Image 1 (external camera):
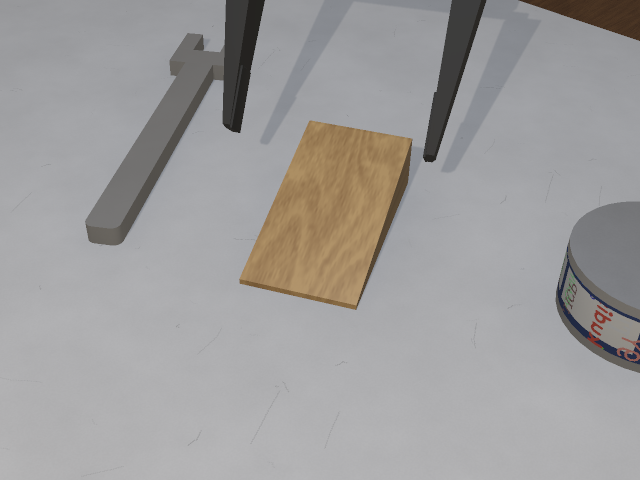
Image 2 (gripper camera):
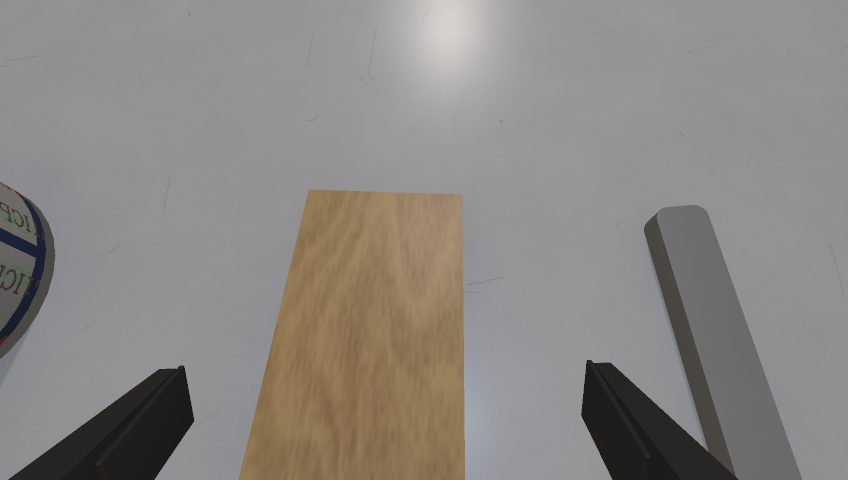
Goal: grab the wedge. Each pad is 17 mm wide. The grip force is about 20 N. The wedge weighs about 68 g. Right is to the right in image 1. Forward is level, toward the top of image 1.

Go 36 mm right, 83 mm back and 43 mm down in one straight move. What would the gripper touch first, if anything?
The wedge
